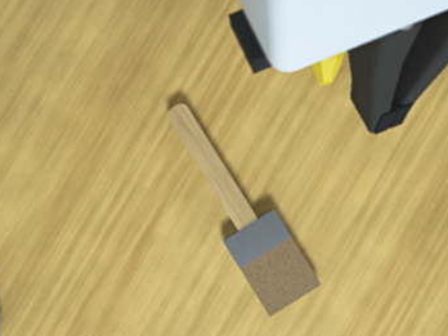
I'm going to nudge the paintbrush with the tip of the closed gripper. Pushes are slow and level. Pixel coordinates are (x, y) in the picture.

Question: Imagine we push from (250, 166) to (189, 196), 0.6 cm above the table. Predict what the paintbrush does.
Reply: It slides, and turns counterclockwise by about 30° (seen from above).
